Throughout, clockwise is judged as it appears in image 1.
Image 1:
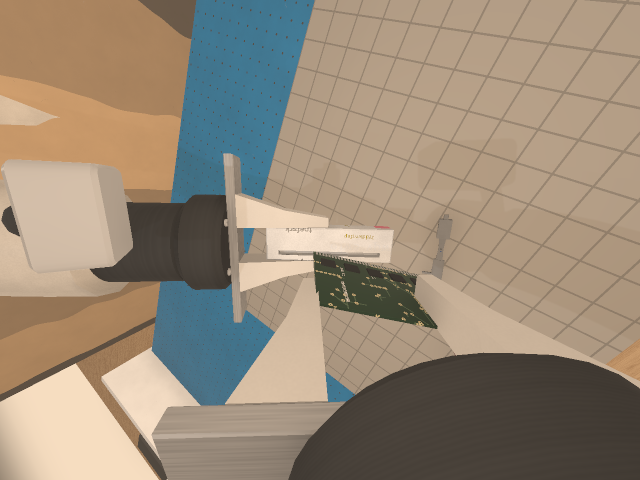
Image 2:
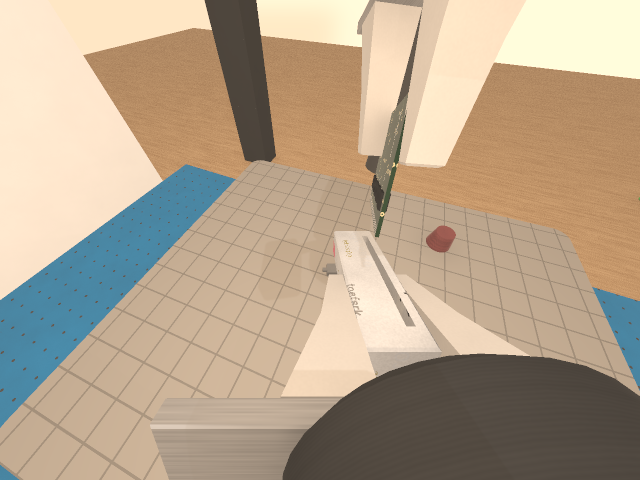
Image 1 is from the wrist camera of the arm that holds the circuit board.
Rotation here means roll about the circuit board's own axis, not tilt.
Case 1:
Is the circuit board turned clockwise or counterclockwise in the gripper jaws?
Clockwise
